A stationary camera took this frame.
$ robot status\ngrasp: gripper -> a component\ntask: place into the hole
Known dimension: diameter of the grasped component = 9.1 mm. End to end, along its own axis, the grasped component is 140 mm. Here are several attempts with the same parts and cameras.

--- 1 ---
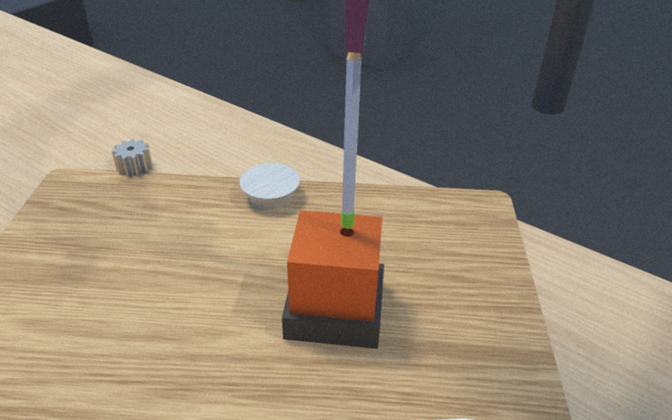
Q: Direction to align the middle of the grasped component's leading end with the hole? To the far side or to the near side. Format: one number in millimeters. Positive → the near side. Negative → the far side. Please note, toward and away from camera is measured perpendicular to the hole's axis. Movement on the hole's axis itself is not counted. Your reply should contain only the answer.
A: 0.0

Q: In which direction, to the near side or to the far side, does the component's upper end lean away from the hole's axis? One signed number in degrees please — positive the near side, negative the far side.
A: 0

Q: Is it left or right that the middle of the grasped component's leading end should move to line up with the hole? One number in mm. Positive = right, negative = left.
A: 0.0
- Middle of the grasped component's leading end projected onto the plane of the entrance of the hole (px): (347, 231)

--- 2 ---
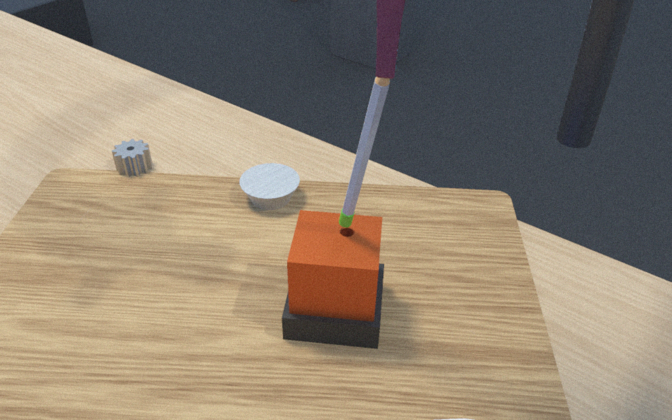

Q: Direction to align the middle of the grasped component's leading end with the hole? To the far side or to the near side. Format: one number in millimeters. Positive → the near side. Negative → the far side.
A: 0.1

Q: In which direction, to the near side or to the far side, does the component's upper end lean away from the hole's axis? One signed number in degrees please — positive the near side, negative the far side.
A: 11

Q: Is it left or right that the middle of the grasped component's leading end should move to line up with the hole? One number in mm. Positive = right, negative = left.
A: 1.8
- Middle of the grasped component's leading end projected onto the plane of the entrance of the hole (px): (344, 231)

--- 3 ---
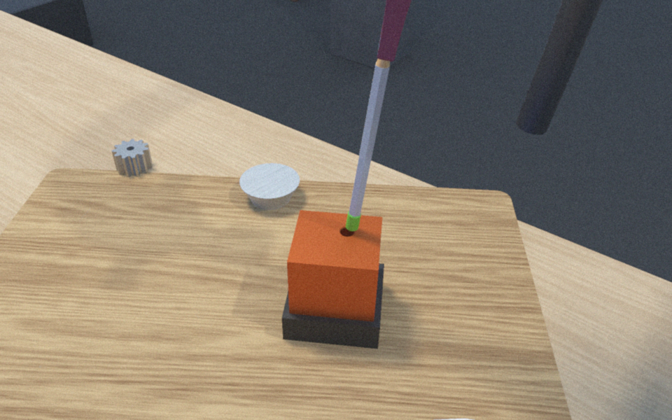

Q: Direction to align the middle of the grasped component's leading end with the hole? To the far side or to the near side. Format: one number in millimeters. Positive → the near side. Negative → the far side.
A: 1.0

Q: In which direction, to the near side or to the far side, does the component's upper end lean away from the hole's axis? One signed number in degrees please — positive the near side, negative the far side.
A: 0

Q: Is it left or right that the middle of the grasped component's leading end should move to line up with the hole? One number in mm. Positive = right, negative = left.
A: -3.2
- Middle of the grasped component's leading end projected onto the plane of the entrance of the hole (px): (351, 230)

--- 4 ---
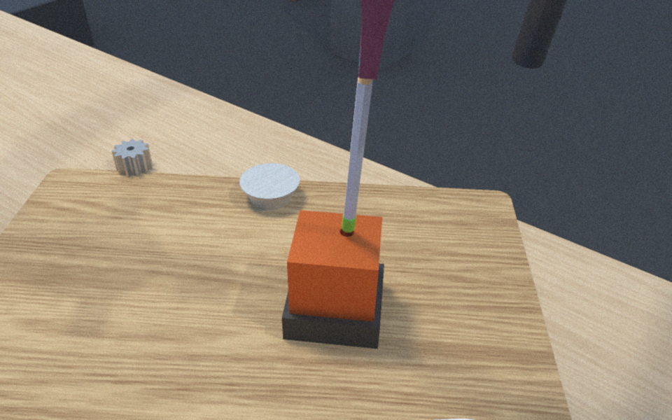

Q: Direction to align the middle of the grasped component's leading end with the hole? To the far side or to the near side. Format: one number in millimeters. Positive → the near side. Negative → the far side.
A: -2.5

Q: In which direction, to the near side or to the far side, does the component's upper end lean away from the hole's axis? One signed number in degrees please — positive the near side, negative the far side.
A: 9

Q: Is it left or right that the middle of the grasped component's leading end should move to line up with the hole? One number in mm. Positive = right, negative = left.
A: -0.6
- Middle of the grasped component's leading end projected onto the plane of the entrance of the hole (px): (347, 234)

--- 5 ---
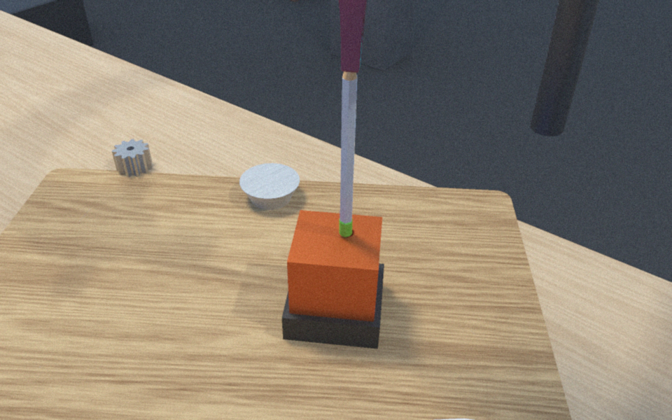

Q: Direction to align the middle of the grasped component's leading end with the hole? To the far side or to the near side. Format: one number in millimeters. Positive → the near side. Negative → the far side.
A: -3.5

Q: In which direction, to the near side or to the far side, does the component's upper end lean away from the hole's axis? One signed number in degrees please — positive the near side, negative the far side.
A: 5

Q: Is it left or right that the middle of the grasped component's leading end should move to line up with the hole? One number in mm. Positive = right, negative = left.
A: 1.1
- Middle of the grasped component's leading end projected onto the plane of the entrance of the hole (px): (345, 234)

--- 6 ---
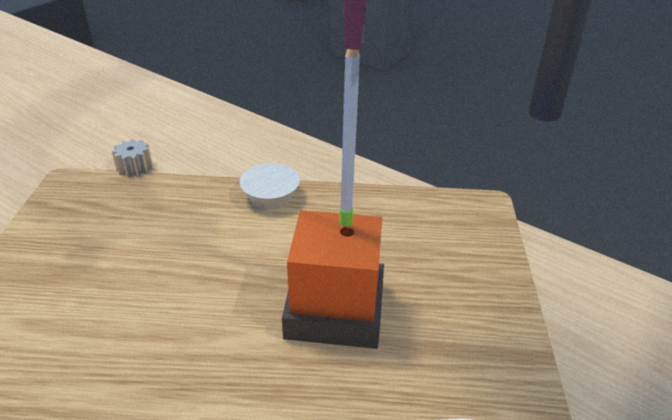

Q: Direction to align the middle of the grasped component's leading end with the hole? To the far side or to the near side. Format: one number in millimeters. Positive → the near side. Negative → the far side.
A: 3.7

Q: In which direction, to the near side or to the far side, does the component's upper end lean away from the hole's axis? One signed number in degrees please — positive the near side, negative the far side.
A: -2

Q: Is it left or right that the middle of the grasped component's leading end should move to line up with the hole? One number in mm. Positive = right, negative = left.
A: 1.1
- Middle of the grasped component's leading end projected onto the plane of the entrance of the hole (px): (345, 228)

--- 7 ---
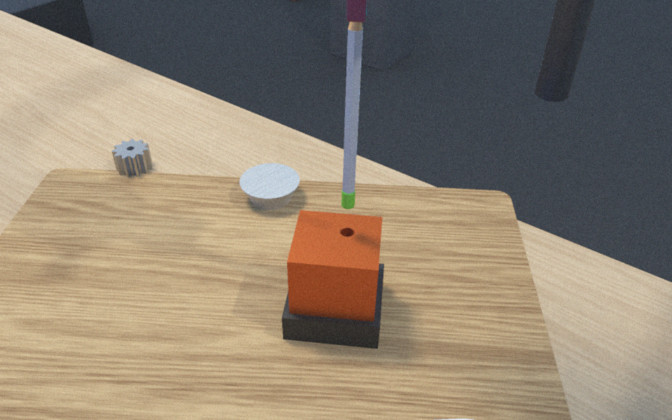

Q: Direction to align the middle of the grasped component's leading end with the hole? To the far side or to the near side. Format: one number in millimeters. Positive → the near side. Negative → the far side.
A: 0.0

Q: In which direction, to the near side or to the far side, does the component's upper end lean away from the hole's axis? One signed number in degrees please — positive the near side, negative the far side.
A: 0

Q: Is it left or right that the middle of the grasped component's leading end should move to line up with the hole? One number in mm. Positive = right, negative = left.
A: 0.2
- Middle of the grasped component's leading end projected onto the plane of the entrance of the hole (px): (346, 231)
